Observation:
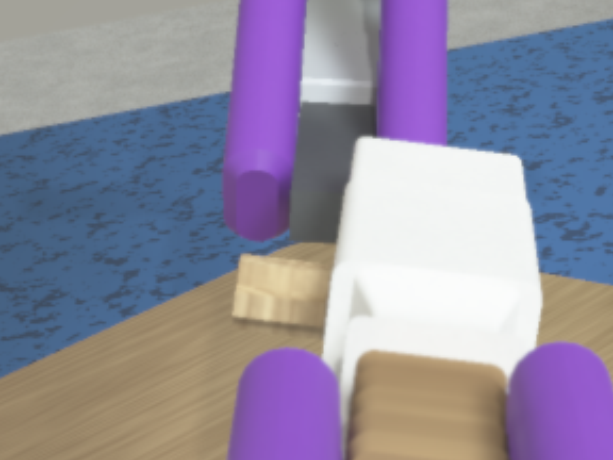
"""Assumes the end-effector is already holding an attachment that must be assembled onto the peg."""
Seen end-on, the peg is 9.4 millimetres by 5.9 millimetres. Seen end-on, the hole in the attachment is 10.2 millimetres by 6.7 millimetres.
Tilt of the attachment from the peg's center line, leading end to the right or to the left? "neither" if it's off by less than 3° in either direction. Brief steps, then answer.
Leading end at [430, 209]
50 mm back along its center line: [427, 392]
If it were straight, that would be at [448, 393]
The difference has a component of 20.9 px to the left
At about 11.71 px/mm, that's 20.9 / 11.71 = 1.8 mm
Its tail end leans asin(1.8 / 50) = 2° that way, so its leading end points to the right
Answer: neither
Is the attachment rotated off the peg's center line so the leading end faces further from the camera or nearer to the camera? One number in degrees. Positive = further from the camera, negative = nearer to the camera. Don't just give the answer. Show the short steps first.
If it were straight, the attachment would be seen about 18° from end-on
It's seen about 18° from end-on
Its tail end leans 18 - 18 = 0°
Answer: 0
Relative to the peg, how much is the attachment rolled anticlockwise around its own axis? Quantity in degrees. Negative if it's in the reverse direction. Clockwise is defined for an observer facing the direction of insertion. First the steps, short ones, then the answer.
Across its leading end, its midline runs from [348, 199] to [513, 219]
Matched to the peg, that would run from [348, 204] to [513, 214]
So it's rolled about 4° clockwise
Answer: -4
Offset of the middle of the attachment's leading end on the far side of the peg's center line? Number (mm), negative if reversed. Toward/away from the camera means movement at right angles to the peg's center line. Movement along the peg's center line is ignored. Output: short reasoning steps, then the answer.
Leading end at [430, 209], peg at [332, 218]
Gap along the axis ≈ 1.6 mm
Pushed straight on, it lands at [430, 204]
Its miss has a component of 11.2 px nearer to the camera
Scale that way ≈ 8.66 px/mm
Offset = 11.2 / 8.66 = 1.3 mm
Answer: -1.3
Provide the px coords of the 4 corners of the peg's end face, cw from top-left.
[290, 190], [377, 194], [374, 245], [288, 241]
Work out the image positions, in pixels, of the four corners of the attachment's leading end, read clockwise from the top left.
[356, 135], [523, 155], [503, 281], [341, 261]
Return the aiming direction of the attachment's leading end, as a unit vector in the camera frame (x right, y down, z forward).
[0.04, -0.37, 0.93]
